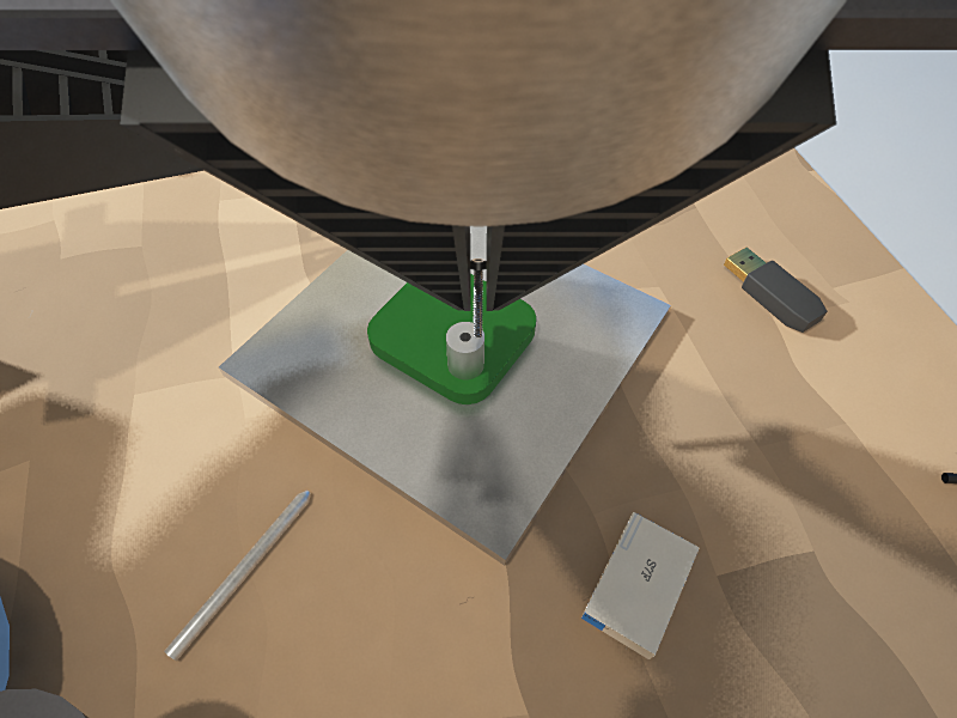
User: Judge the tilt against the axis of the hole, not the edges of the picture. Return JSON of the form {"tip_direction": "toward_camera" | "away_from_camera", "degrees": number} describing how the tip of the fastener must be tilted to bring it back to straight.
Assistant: {"tip_direction": "away_from_camera", "degrees": 33}
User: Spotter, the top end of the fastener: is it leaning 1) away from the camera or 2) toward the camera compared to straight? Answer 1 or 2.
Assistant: 1
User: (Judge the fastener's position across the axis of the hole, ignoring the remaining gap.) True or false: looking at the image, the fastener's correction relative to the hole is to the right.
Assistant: False
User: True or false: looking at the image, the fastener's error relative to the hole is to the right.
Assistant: True
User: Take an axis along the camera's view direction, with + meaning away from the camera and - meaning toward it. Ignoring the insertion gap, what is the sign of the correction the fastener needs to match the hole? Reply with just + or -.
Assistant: +
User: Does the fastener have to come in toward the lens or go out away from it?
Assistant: out
